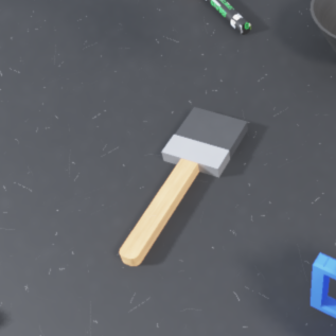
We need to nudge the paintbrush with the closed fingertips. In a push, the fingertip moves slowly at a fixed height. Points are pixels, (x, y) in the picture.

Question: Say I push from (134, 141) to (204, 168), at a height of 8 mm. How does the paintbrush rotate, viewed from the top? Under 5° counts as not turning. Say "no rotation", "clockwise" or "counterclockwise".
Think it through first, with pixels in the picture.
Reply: In the picture, it goes mostly right.
The center of mass is at (190, 164).
The push's line passes through the center of mass.
Pushing right, through the center of mass, slides it with almost no turn.
Answer: no rotation
